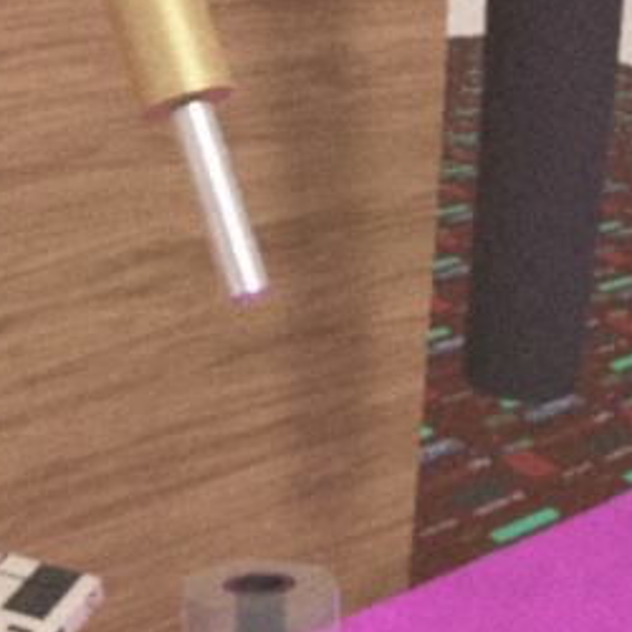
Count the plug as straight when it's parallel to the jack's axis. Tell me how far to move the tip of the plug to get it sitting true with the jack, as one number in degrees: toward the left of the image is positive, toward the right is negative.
16°

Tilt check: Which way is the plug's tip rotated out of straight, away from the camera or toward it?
The tip is rotated 6° toward the camera.

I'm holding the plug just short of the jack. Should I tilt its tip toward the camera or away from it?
Away from the camera.

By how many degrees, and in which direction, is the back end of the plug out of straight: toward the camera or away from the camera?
6°, away from the camera

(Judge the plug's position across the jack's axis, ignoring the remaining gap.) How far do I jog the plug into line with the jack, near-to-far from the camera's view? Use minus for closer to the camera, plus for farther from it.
-3 mm

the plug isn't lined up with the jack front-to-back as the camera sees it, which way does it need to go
forward, toward the camera

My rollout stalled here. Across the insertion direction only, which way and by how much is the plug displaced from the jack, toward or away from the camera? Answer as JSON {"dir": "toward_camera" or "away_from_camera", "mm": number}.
{"dir": "away_from_camera", "mm": 3}
